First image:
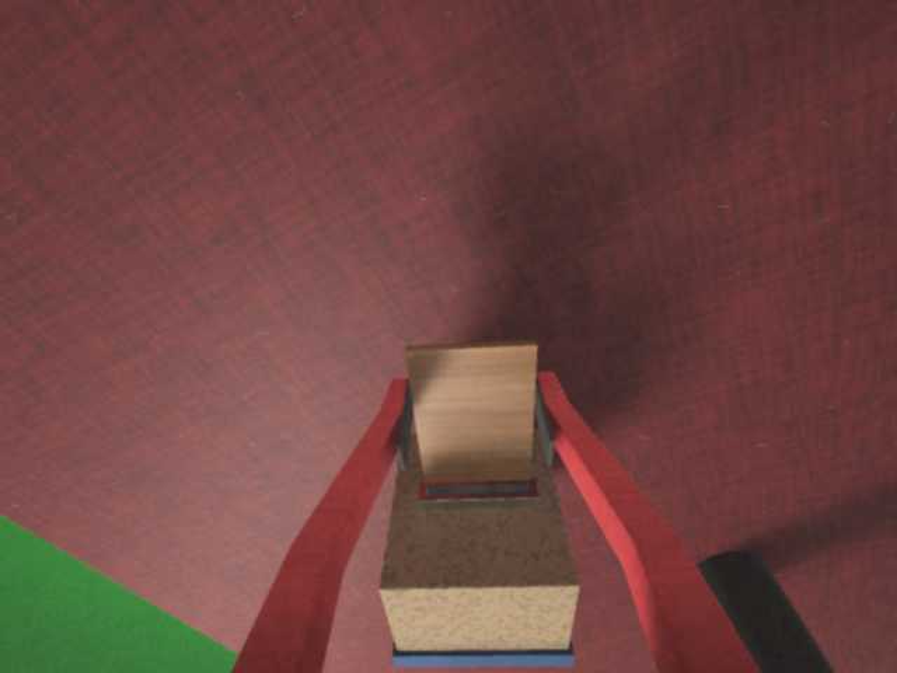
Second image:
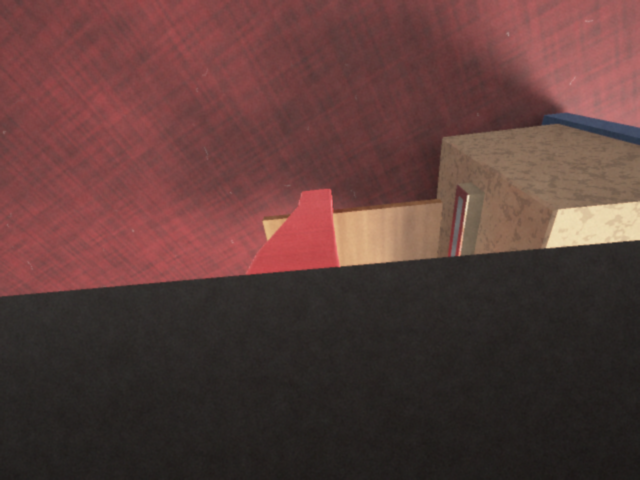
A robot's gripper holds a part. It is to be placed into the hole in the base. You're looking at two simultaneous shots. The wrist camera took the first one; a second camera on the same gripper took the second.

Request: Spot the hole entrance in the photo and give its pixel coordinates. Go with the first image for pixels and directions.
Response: [477, 489]

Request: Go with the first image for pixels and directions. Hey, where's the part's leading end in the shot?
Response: [477, 478]

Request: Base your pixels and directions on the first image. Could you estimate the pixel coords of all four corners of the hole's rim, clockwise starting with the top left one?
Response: [426, 486], [529, 483], [530, 491], [426, 494]

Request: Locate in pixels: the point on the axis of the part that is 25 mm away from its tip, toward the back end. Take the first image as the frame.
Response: [475, 441]

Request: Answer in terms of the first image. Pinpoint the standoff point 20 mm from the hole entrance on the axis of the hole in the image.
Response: [476, 461]

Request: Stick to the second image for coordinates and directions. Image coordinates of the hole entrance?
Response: [453, 248]

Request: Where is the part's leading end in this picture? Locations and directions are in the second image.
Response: [436, 250]

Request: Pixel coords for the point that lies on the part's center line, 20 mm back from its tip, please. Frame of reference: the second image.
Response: [392, 254]

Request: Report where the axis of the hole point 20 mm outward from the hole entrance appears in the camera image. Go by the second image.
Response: [410, 252]

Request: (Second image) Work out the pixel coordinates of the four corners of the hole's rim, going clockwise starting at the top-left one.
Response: [458, 195], [463, 199], [449, 293], [446, 287]

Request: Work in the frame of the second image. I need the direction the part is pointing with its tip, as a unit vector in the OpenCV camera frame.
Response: [0.99, -0.09, -0.07]

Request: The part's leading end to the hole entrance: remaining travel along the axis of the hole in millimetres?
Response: 7.9 mm

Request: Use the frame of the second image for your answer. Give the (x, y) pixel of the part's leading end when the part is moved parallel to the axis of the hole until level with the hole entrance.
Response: [454, 248]

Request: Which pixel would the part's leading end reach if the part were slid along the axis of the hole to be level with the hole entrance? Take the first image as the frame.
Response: [477, 489]

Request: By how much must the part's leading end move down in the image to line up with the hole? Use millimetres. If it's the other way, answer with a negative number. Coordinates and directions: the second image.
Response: -0.1

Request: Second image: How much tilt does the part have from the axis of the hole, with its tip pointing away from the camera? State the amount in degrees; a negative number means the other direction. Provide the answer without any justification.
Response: 0

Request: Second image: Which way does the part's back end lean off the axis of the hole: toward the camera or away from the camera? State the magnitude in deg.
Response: 0°

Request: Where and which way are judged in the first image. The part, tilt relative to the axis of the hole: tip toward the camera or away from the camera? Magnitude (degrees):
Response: 0°

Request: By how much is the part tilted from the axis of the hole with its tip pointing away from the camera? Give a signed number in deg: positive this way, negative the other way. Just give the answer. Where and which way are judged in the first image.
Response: 0
